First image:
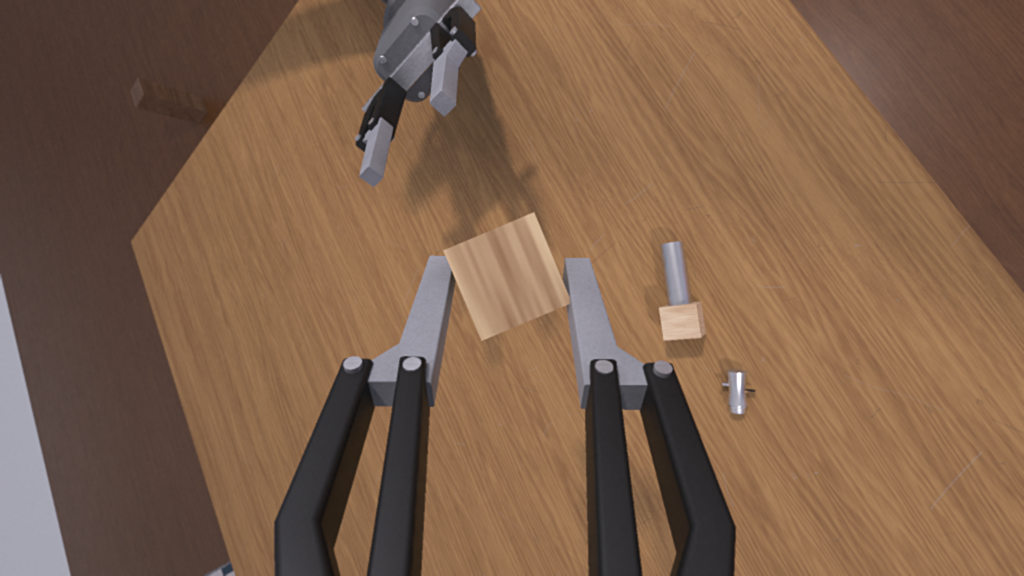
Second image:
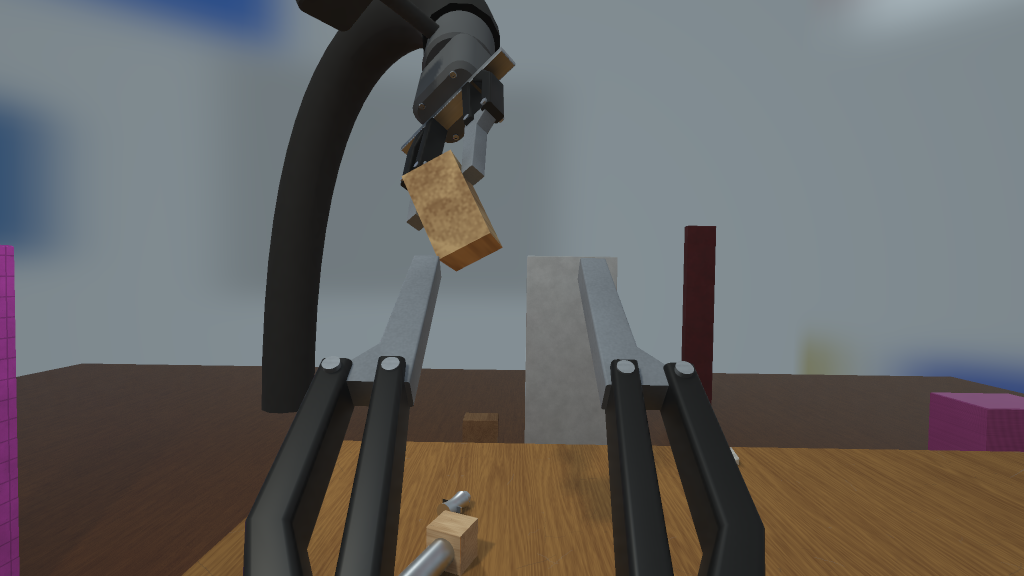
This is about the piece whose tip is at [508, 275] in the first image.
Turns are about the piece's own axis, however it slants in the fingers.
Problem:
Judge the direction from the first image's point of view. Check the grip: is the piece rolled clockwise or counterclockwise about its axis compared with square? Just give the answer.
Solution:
counterclockwise

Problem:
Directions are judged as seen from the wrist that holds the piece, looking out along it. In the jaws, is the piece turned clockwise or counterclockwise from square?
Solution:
counterclockwise

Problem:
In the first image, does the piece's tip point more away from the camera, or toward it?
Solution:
away

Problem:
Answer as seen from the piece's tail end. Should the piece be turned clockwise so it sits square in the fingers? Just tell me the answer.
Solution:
yes

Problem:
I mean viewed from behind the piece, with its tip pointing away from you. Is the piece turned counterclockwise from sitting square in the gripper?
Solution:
yes
